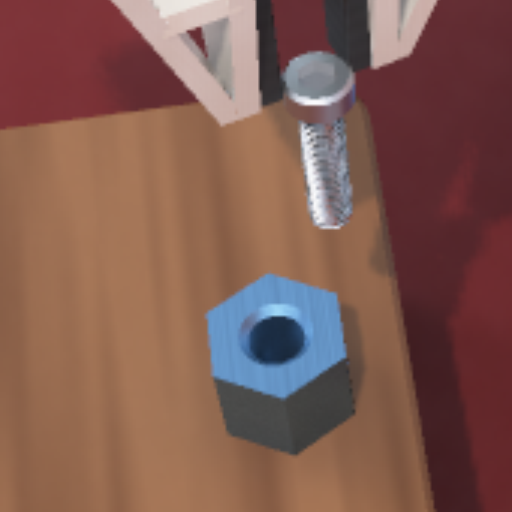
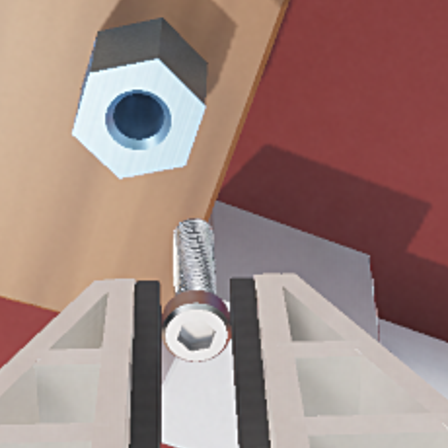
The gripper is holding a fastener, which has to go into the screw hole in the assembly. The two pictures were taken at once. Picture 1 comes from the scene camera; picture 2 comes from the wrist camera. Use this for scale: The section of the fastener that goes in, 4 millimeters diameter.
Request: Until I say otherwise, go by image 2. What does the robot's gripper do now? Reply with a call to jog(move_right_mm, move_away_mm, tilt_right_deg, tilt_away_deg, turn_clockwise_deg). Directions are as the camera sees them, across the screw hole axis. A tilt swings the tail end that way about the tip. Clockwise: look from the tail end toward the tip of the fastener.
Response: jog(-6.8, -2.1, -2, 2, 0)
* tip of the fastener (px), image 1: (330, 213)
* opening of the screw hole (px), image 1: (275, 334)
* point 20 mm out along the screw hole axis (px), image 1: (251, 215)
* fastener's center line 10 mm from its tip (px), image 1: (323, 141)
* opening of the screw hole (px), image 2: (138, 120)
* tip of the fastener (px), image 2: (193, 234)
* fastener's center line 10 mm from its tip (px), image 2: (194, 286)
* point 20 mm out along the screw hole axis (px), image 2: (126, 212)
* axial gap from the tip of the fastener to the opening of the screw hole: 19.5 mm
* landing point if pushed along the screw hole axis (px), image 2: (198, 143)
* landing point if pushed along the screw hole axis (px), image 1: (348, 329)
